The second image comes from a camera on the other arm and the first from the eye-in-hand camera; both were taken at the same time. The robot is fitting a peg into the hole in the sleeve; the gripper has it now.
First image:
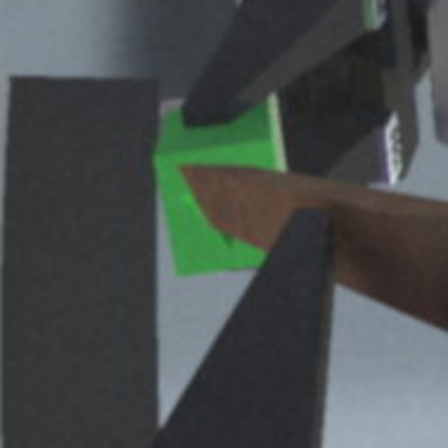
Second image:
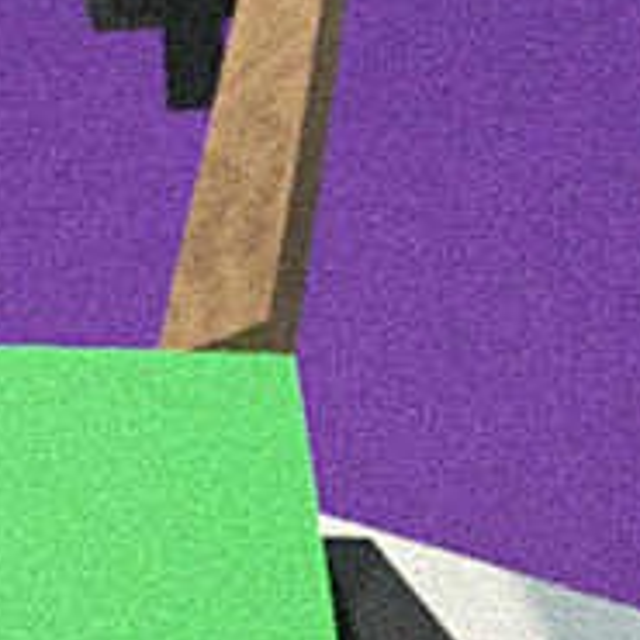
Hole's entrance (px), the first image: (223, 210)
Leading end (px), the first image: (210, 185)
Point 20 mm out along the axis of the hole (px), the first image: (220, 252)
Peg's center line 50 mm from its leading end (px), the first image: (327, 218)
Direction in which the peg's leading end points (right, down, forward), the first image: [-0.42, -0.08, 0.91]
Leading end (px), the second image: (236, 365)
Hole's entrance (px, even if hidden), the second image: (118, 470)
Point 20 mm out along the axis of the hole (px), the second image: (120, 318)
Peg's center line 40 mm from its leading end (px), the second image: (294, 48)
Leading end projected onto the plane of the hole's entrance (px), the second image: (247, 476)
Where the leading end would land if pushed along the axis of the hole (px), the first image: (213, 160)

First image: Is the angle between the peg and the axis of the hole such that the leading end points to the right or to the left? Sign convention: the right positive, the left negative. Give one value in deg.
-16

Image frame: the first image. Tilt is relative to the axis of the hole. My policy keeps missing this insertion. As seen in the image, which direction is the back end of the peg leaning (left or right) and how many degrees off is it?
Right, 16 degrees

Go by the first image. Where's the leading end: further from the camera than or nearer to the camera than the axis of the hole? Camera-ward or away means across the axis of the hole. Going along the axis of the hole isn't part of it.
Nearer

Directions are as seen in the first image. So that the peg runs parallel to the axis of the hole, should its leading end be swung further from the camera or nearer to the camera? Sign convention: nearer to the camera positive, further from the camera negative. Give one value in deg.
15

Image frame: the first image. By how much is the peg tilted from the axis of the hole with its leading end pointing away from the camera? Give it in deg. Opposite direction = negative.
15

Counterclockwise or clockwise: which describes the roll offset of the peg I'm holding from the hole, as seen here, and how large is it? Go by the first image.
Clockwise, 12°.

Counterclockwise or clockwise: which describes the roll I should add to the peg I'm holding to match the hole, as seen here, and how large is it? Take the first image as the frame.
Counterclockwise, 12°.
